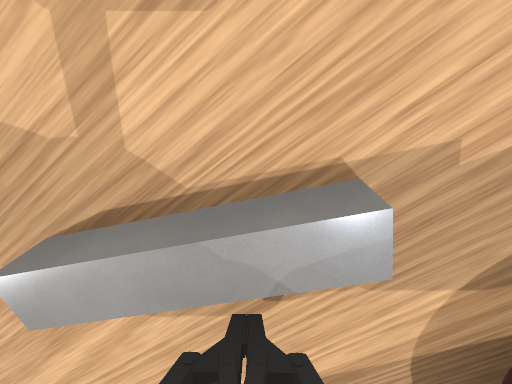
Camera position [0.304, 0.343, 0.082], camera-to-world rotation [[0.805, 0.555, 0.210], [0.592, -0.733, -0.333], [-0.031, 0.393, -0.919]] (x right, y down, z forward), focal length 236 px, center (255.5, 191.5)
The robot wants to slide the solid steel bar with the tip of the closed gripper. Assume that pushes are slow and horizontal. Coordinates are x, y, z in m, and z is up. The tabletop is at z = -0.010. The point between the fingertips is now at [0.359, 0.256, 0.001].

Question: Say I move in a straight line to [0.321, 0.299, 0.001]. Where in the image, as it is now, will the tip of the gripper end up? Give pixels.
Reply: [230, 218]

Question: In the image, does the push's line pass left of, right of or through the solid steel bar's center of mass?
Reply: Right of it

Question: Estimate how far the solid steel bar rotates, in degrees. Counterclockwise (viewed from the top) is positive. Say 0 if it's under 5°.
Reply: 24
